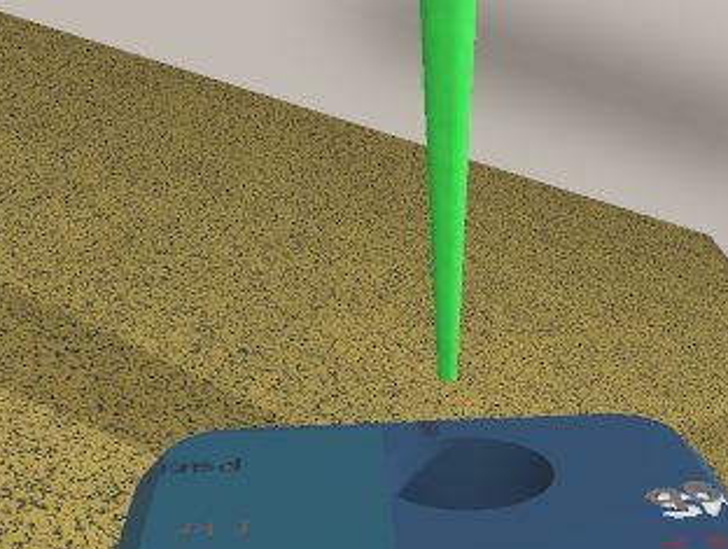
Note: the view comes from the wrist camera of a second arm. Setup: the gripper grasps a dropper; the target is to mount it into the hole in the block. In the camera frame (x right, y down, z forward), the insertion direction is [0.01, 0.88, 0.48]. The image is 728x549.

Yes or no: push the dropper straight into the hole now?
No. Shift the dropper 2.1 mm toward the viewer. Then guide it straight in.
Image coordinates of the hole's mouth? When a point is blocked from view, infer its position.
(466, 471)
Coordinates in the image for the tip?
(447, 377)
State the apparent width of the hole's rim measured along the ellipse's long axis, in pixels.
176 px
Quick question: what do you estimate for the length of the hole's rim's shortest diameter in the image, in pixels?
73 px
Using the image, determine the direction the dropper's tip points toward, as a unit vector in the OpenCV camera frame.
[0.00, 0.88, 0.47]
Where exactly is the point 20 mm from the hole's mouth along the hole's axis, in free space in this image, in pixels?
(468, 117)
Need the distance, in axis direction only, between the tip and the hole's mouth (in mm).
5.2 mm
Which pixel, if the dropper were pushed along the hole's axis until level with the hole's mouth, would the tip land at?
(447, 457)
